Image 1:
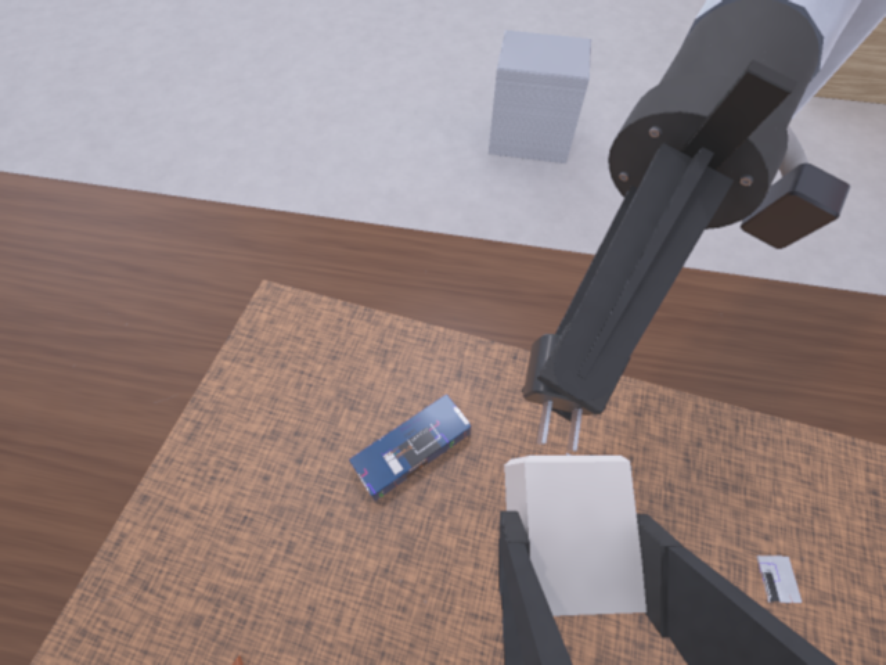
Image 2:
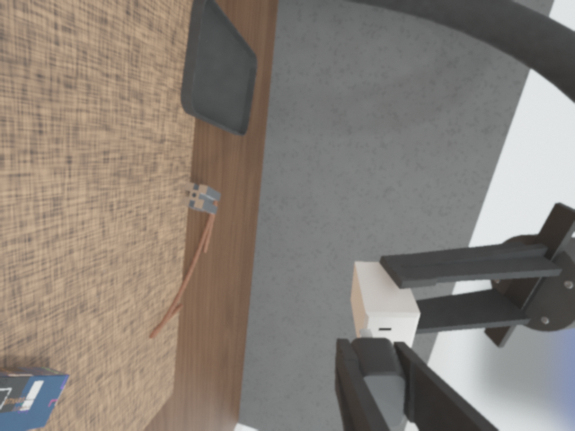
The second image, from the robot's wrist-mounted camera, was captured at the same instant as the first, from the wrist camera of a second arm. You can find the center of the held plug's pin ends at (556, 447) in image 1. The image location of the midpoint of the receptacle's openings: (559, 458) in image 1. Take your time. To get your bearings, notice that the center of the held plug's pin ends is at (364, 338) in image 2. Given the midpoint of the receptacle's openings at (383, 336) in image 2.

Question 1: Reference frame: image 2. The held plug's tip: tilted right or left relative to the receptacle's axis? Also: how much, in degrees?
3° left

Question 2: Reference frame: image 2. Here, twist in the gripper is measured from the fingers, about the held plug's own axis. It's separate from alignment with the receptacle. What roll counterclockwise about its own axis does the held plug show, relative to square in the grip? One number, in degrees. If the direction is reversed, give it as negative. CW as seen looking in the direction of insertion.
5

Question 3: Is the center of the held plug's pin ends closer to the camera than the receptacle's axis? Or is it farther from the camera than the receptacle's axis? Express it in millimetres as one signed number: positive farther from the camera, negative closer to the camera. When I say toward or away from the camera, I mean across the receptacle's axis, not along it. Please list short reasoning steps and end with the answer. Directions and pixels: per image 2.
Image 2: tip at (364, 338), receptacle at (383, 336)
Image 1: tip at (556, 447), receptacle at (559, 458)
Let g be the gap along the axis, d the offset away from image 2's camera, and s the offset to the right in image 2
s ≈ -11.0 mm
In image 2 it looks -0.5 mm out along the axis: 0.79 g + 0.61 d + 0.02 s = -0.5
In image 1 it looks -0.7 mm across the axis (right is positive): -0.84 d + 0.55 s = -0.7
Solving: g = 4.6 mm, d = -6.4 mm
So: -6.4

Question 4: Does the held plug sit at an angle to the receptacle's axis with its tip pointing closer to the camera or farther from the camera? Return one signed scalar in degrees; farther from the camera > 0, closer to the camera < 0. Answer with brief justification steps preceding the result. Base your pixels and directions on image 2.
If it were straight, the held plug would be seen about 52° from end-on
It's seen about 39° from end-on
Its rear end leans 52 - 39 = 13° closer to the camera, so its tip points farther from the camera
So: 13

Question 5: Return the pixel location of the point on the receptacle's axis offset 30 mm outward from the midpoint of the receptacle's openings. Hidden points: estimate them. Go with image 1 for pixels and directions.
(552, 378)

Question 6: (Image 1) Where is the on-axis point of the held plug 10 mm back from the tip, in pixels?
(560, 422)

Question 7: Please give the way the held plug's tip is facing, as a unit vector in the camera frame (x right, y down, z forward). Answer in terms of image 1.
[-0.22, 0.93, -0.31]

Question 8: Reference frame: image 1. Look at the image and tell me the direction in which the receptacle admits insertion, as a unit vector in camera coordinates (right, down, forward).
[0.01, 0.96, -0.29]

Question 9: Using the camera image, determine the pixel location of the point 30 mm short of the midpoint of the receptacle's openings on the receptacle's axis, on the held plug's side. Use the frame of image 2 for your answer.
(396, 385)

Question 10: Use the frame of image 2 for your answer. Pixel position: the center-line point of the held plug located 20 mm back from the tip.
(371, 364)

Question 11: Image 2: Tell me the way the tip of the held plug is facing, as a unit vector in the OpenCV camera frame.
[0.05, -0.29, 0.96]

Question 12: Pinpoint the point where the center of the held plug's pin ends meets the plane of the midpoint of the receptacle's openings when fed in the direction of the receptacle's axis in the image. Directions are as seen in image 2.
(363, 332)

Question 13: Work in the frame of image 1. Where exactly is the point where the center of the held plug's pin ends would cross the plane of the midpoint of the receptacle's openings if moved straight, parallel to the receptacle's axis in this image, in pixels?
(557, 459)
